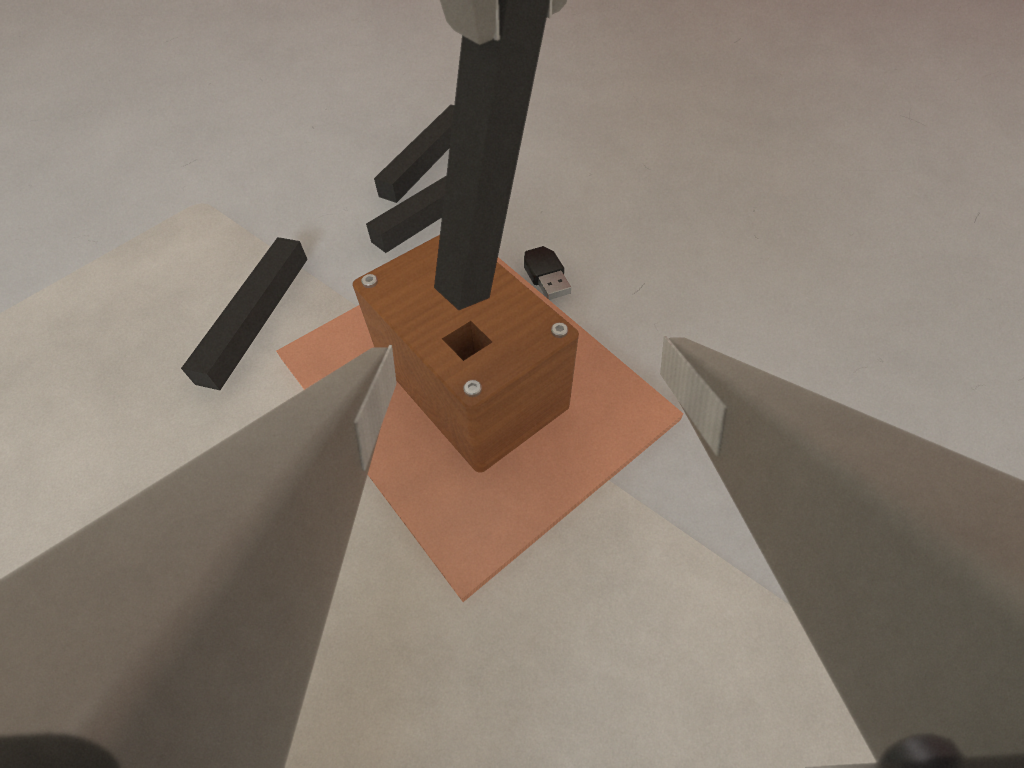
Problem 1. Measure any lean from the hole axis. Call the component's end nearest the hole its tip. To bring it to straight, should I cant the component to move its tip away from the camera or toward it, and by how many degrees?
Tip away from the camera, 7°

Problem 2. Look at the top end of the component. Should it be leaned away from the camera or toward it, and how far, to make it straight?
Toward the camera, 7 degrees

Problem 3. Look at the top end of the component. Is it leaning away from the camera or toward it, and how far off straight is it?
Away from the camera, 7 degrees

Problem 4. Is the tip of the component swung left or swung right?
It's swung left.

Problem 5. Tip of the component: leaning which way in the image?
Left

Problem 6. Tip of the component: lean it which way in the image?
Right

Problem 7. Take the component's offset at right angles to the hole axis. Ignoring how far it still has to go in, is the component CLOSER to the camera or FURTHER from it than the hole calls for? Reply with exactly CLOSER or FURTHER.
FURTHER
